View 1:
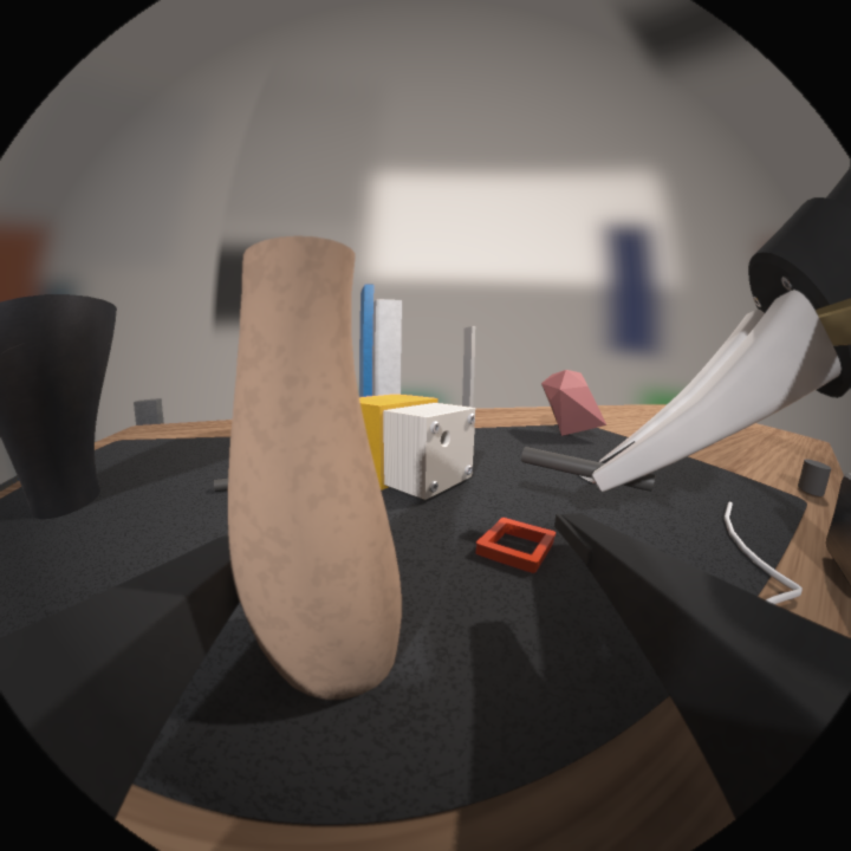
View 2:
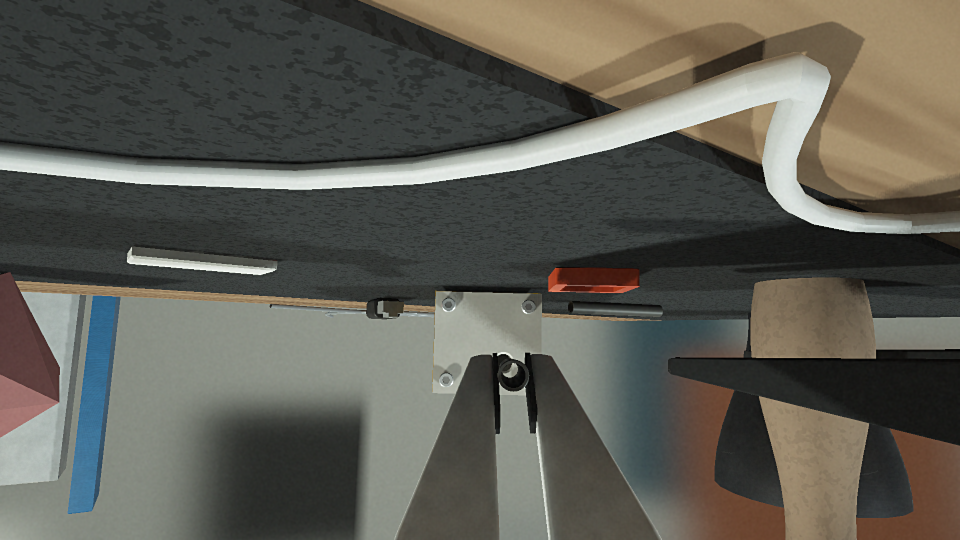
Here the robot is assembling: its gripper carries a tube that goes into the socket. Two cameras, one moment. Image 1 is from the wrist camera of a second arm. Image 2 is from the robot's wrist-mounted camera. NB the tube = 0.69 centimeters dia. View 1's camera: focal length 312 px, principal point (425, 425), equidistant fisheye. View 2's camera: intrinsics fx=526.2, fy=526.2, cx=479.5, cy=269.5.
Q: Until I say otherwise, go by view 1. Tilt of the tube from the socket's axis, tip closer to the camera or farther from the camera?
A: closer
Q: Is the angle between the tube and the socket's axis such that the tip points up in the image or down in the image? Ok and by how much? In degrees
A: 1 deg up
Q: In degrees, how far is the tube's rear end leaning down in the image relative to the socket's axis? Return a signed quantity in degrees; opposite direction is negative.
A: 1
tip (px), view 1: (524, 454)
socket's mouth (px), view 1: (445, 438)
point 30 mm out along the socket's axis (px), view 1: (498, 449)
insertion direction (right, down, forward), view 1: [-0.77, -0.14, 0.62]
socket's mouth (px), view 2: (503, 362)
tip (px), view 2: (509, 369)
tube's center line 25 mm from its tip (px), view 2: (510, 371)
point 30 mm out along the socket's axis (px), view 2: (507, 367)
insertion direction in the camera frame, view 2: [0.00, 0.12, 0.99]
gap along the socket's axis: 43 mm
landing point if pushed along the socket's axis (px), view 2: (503, 362)
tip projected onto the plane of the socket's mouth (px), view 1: (445, 438)
